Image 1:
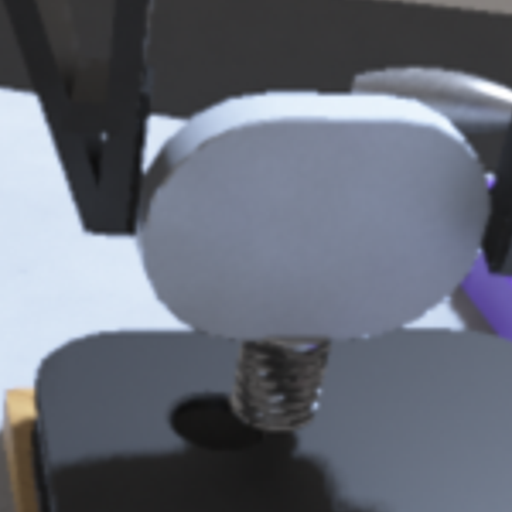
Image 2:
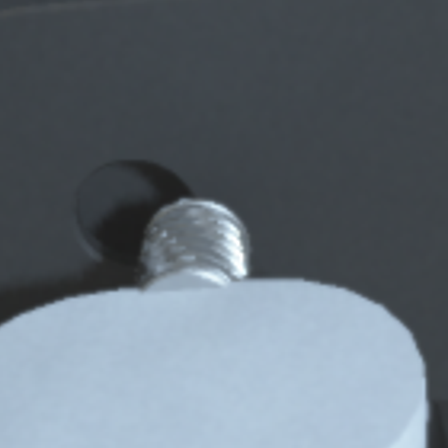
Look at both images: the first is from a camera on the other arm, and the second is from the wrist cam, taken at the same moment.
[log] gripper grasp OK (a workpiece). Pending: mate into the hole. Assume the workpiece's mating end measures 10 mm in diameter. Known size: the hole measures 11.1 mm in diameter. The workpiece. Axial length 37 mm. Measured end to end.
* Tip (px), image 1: (272, 409)
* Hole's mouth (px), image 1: (216, 420)
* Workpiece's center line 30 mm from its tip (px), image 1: (320, 169)
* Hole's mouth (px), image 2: (134, 217)
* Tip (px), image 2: (196, 244)
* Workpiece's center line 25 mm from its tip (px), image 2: (176, 427)
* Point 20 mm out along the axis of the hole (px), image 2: (107, 348)
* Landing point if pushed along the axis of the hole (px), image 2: (198, 228)
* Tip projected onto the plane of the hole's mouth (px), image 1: (268, 428)
